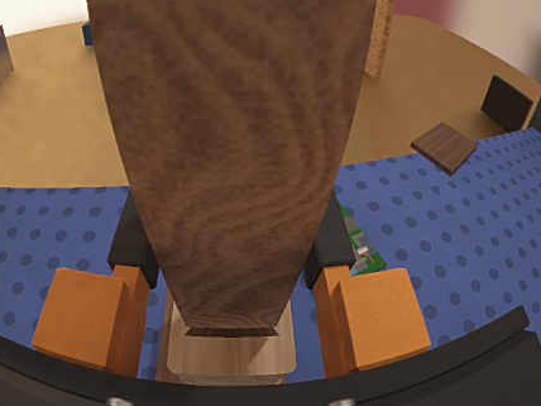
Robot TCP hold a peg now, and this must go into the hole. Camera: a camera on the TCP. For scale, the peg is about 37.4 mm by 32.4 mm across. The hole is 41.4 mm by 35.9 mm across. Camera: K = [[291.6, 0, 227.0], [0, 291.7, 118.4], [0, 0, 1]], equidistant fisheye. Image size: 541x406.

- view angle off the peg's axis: 20°
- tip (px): (231, 305)
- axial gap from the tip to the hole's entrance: 8 mm
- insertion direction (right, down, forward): [0.01, 0.84, 0.54]
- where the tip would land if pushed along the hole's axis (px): (231, 311)
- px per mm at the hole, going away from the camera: 1.9
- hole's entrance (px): (231, 313)
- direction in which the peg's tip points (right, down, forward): [0.01, 0.84, 0.55]
